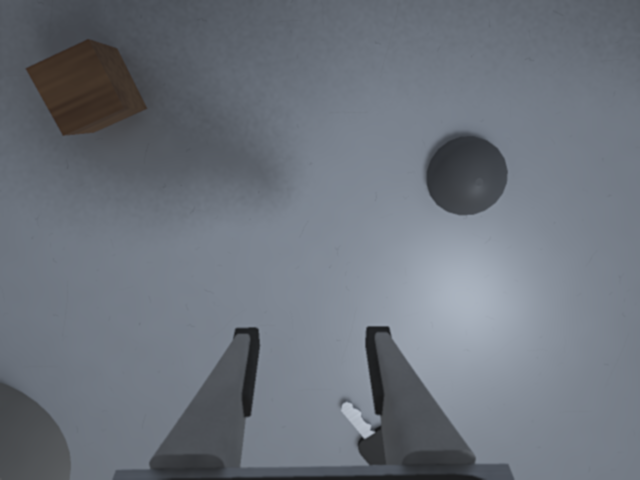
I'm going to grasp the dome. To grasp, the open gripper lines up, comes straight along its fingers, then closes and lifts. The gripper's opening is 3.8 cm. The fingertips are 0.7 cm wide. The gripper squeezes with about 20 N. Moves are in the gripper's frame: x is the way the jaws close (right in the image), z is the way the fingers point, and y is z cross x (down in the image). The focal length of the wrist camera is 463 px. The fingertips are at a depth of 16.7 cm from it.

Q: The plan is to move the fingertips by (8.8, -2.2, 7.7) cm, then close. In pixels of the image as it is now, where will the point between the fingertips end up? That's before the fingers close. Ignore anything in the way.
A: (494, 190)

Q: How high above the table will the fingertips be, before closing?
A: 2.3 cm

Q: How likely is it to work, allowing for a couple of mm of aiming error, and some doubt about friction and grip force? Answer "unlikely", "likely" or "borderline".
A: unlikely
